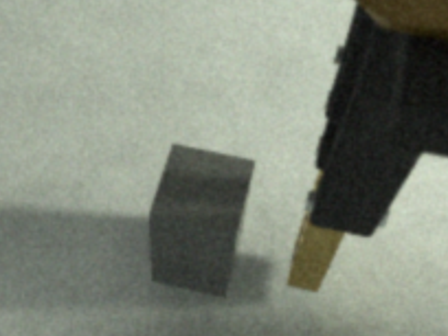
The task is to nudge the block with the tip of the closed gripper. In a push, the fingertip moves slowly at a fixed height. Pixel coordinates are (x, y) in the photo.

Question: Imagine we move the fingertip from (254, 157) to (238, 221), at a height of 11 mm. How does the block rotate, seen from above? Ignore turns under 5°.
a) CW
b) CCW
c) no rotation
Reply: a
